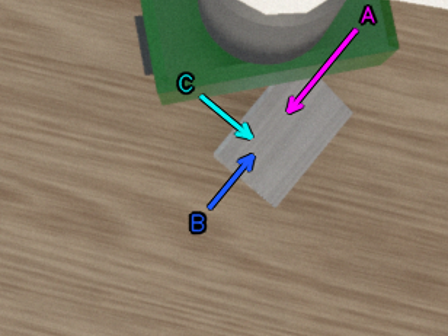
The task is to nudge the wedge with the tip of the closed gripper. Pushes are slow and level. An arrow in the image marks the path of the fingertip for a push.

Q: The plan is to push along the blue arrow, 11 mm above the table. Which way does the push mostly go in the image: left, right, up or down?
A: up

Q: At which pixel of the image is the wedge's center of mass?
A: [276, 126]

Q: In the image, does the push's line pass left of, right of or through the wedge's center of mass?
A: Through it

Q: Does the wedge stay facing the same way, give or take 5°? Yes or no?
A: Yes
